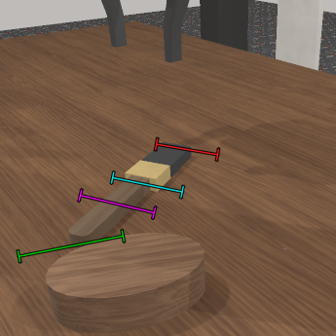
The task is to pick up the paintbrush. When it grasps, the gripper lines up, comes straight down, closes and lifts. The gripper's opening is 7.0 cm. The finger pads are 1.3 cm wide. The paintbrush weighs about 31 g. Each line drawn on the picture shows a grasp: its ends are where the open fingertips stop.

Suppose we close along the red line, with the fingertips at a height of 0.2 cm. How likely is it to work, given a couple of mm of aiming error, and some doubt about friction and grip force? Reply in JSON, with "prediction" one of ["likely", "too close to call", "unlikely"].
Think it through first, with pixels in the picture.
Open fingertips: (156, 144) and (217, 154)
Way in: clear.
Between the pads: nothing. They close 0.4 cm to the side of it.
Answer: {"prediction": "unlikely"}
